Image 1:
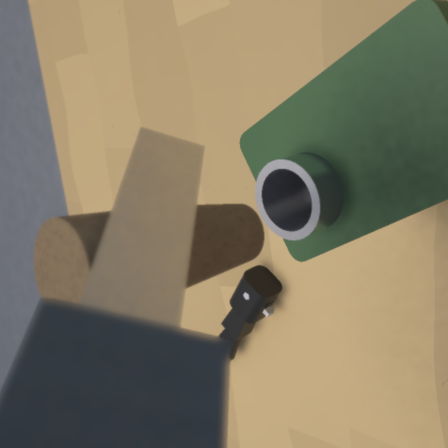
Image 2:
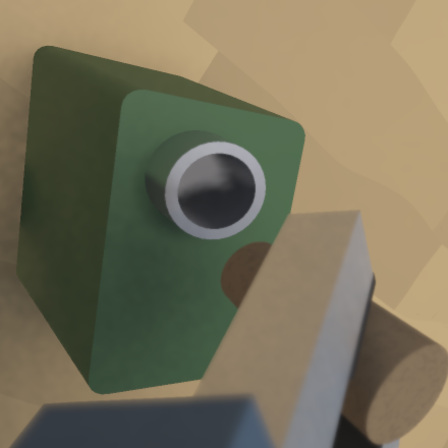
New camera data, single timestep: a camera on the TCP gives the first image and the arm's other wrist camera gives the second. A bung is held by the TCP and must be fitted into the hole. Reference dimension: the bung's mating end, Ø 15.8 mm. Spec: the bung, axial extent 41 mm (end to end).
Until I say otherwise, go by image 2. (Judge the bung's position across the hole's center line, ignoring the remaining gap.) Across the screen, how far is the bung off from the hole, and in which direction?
6.9 mm to the left
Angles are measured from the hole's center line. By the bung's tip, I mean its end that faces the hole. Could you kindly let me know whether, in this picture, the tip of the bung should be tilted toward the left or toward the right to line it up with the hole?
The tip should be tilted toward the right.
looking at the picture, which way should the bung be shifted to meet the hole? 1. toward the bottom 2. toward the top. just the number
2
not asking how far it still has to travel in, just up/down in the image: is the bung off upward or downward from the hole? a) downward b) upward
a
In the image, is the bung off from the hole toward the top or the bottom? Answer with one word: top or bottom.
bottom
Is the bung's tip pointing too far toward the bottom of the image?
No
